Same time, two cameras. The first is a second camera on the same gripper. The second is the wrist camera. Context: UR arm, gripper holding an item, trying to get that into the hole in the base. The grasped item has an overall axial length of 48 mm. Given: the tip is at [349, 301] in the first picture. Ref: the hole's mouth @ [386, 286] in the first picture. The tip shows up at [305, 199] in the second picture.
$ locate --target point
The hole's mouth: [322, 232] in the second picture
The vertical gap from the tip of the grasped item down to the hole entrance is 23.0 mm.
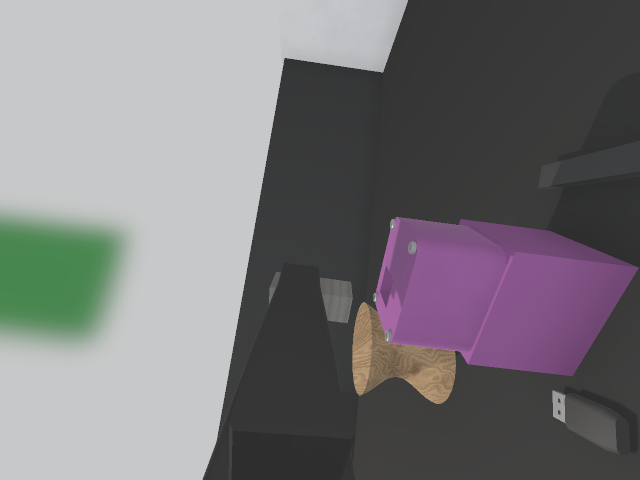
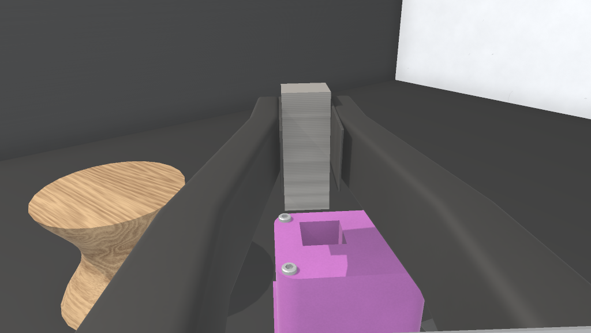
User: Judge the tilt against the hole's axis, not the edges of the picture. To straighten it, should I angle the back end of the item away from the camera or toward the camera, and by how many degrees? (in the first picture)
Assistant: Toward the camera, 2 degrees
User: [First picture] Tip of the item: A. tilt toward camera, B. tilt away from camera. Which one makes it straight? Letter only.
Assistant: B
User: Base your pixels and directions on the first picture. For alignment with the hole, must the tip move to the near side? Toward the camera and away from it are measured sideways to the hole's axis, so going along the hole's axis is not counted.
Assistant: no
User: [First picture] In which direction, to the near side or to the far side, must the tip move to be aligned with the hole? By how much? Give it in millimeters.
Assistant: far side, 4 mm
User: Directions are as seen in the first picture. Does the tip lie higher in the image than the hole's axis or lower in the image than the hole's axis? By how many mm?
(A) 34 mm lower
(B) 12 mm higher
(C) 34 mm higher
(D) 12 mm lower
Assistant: D
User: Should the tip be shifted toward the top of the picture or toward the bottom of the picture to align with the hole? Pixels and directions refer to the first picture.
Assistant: up
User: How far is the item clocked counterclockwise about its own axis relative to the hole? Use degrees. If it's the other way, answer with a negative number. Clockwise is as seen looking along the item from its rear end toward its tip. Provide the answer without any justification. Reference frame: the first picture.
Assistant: -2
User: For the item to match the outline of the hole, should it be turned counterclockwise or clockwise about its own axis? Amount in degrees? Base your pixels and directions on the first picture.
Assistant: counterclockwise, 2°
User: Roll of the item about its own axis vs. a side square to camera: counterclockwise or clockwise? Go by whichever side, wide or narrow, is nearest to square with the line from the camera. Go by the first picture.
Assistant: clockwise
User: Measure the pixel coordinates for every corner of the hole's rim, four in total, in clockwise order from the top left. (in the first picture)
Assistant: [386, 265], [393, 280], [386, 308], [379, 291]
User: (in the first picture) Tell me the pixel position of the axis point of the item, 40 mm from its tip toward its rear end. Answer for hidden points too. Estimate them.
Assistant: [284, 293]
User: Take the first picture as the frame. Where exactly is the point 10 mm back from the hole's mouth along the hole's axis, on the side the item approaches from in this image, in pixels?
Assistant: [370, 284]
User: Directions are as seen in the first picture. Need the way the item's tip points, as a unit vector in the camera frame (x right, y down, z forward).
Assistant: [0.99, 0.13, 0.00]
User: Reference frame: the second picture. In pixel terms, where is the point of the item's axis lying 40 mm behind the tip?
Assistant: [304, 107]
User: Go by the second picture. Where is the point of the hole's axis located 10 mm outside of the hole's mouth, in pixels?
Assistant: [322, 214]
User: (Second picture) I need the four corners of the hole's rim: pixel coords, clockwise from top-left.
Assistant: [299, 222], [339, 220], [346, 243], [302, 245]
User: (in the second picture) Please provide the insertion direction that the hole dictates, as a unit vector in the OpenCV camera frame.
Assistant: [0.01, 0.91, 0.41]
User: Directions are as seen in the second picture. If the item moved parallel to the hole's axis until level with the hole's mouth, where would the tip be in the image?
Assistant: [305, 245]
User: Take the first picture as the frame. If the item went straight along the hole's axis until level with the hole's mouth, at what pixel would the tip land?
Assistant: [386, 306]
